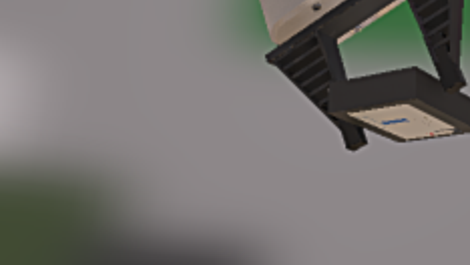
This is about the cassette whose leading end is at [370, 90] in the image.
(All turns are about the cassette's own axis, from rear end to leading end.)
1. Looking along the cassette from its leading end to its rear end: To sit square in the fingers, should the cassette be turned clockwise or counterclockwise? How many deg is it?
21 degrees counterclockwise

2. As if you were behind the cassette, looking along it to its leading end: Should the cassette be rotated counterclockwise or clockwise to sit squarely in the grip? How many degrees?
21 degrees clockwise

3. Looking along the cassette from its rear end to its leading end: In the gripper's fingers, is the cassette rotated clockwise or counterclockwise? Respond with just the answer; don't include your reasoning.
Counterclockwise
